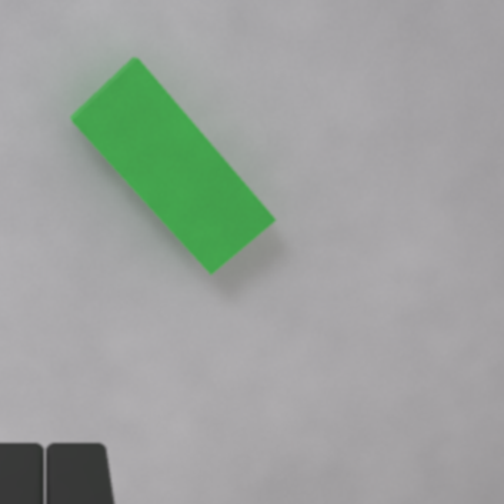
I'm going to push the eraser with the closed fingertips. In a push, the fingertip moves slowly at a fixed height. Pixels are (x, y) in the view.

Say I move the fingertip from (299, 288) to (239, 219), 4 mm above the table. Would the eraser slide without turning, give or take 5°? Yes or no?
Yes
